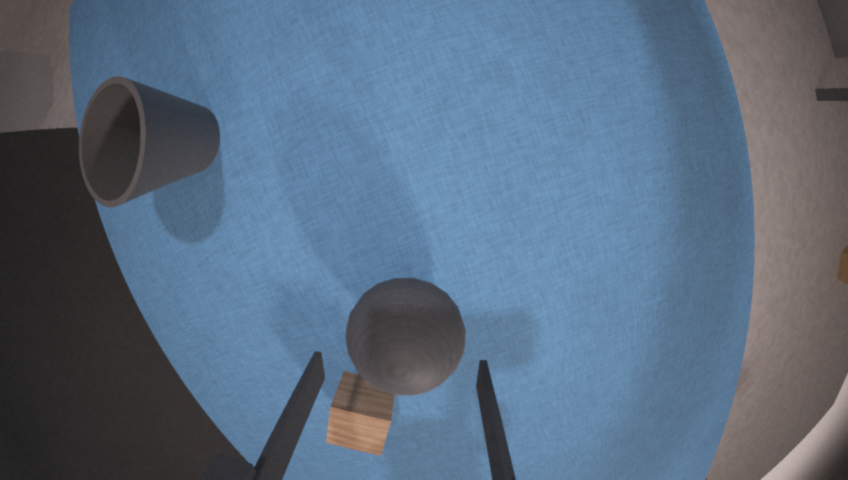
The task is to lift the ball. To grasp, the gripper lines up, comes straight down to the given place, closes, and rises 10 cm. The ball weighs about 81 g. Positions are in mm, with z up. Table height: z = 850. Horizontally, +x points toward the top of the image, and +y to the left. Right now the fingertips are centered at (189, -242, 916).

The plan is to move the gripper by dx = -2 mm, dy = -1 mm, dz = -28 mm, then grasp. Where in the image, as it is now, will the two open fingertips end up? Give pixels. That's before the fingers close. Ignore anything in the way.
(341, 336) and (473, 342)

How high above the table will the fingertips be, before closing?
38 mm

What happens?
It's held firmly, and lifts cleanly.

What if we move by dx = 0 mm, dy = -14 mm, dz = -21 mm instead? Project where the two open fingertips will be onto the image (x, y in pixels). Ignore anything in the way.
(361, 342) and (499, 346)

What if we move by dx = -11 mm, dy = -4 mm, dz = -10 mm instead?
(340, 370) and (481, 377)

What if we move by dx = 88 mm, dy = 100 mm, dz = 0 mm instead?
(131, 180) and (234, 172)

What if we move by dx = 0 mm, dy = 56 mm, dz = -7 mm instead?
(229, 344) and (354, 361)
